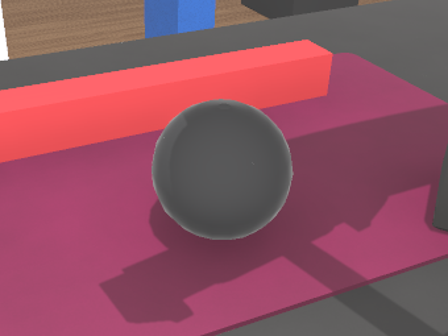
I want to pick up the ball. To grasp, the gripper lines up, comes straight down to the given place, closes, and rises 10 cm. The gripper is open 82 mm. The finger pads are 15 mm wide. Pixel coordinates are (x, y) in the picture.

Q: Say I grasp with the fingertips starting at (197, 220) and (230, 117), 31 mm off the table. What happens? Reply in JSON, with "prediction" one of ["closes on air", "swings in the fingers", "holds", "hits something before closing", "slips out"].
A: {"prediction": "holds"}
